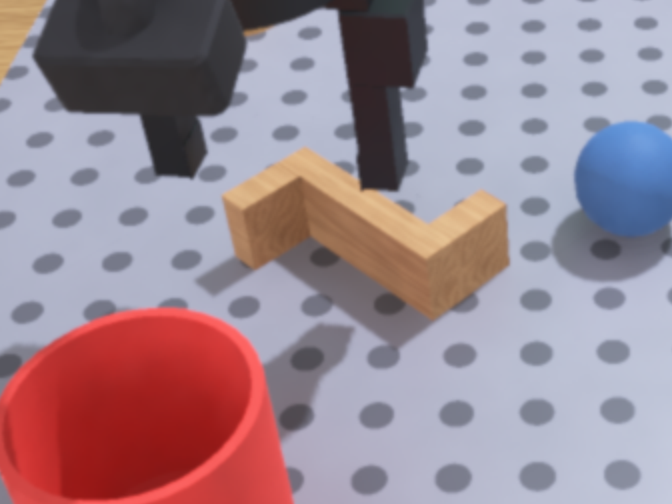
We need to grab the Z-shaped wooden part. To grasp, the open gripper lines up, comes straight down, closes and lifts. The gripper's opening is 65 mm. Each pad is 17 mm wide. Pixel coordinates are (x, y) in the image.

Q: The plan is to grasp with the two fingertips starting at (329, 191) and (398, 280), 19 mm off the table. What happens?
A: A finger hits the Z-shaped wooden part on the way in.
